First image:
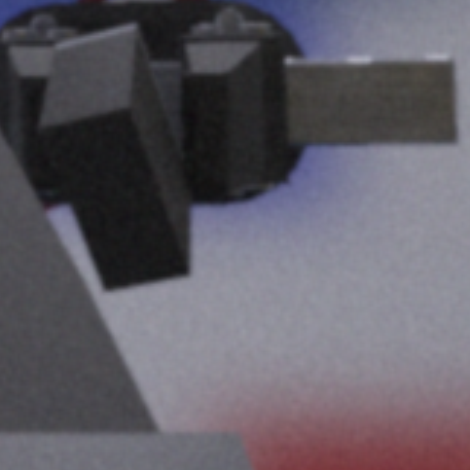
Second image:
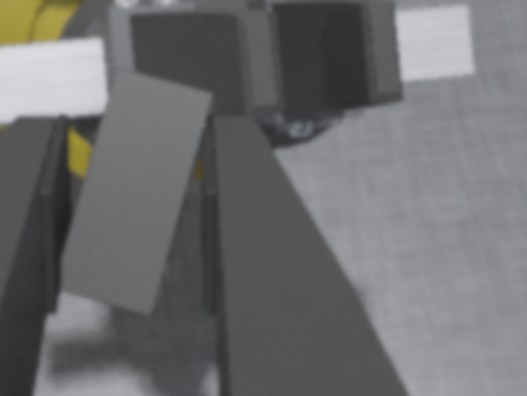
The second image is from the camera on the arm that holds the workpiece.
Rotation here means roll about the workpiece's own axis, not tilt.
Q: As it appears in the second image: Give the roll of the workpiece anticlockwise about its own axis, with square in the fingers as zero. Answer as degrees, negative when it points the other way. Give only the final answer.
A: -16

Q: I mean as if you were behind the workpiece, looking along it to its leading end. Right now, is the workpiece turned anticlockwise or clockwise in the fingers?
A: clockwise

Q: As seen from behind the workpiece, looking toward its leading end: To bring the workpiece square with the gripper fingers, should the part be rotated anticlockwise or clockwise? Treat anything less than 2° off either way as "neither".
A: anticlockwise
